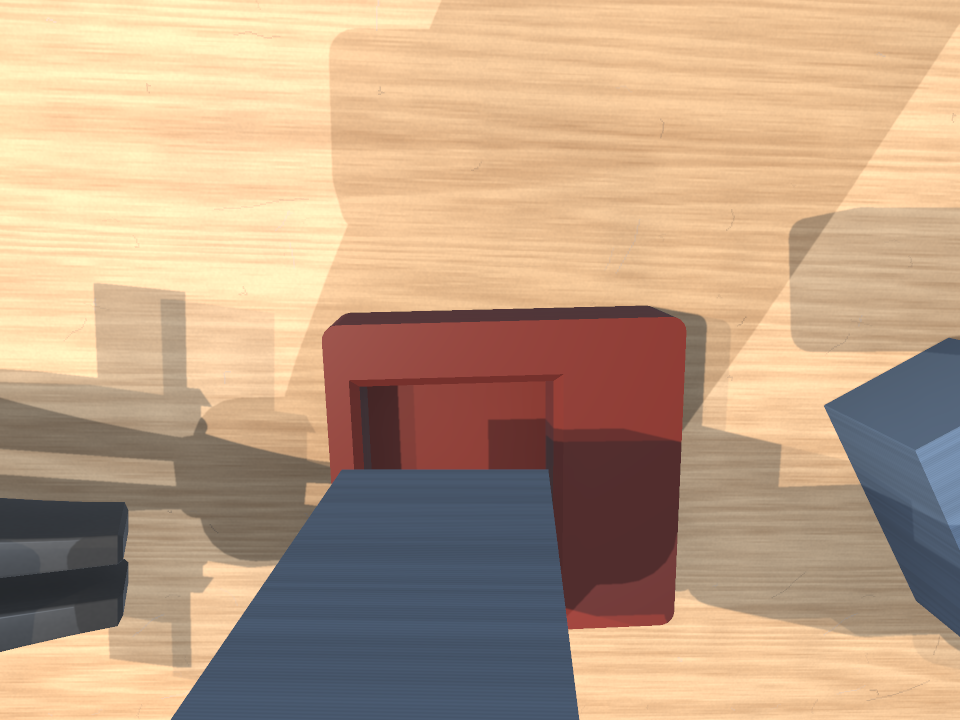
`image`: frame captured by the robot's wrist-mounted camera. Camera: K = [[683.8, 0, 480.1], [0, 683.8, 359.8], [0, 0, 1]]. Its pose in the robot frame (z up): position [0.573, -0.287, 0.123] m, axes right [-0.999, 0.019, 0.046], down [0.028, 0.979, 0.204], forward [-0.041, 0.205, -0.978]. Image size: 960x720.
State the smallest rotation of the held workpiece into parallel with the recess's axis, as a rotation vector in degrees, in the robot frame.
[0, -6, 0]

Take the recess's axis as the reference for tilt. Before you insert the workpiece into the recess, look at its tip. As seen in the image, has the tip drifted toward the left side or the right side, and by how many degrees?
The right side, 6 degrees

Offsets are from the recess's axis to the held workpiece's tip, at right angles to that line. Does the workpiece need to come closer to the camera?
Yes.

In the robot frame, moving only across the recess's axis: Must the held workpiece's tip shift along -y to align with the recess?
yes

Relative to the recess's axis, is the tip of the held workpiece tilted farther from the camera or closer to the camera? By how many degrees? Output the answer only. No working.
0°

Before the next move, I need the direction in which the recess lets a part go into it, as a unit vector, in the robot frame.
[0.00, 0.00, -1.00]

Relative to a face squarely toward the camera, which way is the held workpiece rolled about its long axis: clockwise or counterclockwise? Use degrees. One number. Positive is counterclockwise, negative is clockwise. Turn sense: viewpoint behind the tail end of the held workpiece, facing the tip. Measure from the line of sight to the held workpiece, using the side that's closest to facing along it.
12

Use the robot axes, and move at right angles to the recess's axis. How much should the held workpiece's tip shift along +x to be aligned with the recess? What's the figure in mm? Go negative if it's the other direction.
-2.8

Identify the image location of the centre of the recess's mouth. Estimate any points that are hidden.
x=459, y=478

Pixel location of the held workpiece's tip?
x=447, y=563

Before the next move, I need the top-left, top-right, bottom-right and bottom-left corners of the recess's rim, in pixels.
x=358, y=388, x=554, y=383, x=554, y=562, x=368, y=569

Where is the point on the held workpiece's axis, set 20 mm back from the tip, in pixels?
x=434, y=629

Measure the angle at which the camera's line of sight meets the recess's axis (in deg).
22

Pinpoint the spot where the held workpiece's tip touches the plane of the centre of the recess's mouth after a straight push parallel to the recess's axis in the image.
x=447, y=488

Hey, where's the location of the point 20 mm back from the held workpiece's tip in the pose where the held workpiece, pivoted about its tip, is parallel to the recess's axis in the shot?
x=447, y=629

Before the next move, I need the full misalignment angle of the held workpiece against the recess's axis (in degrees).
6
